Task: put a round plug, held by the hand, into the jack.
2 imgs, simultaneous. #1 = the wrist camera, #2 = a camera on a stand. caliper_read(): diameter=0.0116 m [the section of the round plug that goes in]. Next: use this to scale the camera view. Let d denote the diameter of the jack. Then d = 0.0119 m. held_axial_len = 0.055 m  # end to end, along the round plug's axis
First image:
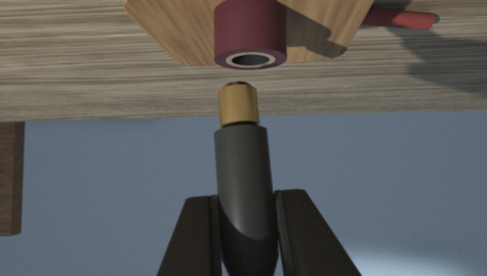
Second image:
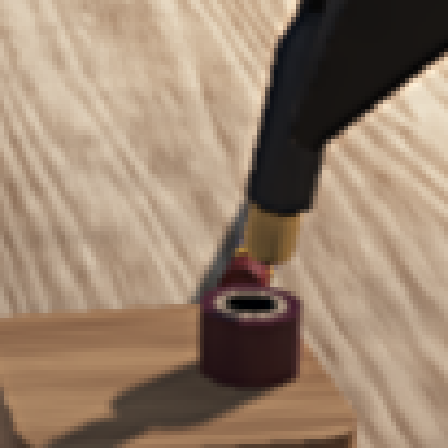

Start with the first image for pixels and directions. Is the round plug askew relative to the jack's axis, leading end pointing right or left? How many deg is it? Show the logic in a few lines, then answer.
Leading end at (236, 86)
50 mm back along its center line: (251, 264)
If it were straight, that would be at (239, 260)
The difference has a component of 11.6 px right
At about 3.67 px/mm, that's 11.6 / 3.67 = 3.2 mm
Its back end leans asin(3.2 / 50) = 4° that way, so its leading end points left
=> 4° left
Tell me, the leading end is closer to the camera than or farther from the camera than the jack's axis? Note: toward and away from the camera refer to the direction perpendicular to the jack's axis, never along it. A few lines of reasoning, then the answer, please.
The first image: leading end at (236, 86), jack at (250, 60)
The second image: leading end at (266, 257), jack at (251, 304)
Let g be the gap along the axis, d the offset away from the first image's camera, and s the offset to the right in the first image
s ≈ -4.2 mm
In the first image it looks 7.5 mm out along the axis: 0.96 g + 0.29 d + 0.01 s = 7.5
In the second image it looks 3.0 mm across the axis (right is positive): -0.99 d + 0.16 s = 3.0
Solving: g = 9.0 mm, d = -3.7 mm
=> Closer
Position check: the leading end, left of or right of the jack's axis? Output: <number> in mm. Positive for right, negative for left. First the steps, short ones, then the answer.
Leading end at (236, 86), jack at (250, 60)
Gap along the axis ≈ 9.0 mm
Pushed straight in, it lands at (236, 56)
Its miss has a component of 14.0 px left
Scale that way ≈ 3.3 px/mm
Offset = 14.0 / 3.3 = 4.2 mm
=> -4.2
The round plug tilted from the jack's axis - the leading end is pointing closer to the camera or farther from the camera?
Farther
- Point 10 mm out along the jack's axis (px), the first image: (251, 92)
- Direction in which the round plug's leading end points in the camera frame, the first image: [-0.08, -0.97, 0.24]
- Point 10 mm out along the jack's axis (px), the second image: (252, 260)
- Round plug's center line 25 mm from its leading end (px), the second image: (289, 151)
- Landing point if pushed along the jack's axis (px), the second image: (265, 296)
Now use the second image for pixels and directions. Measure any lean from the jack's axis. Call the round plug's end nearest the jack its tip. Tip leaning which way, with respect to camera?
Away from the camera.
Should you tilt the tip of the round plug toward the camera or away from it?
toward
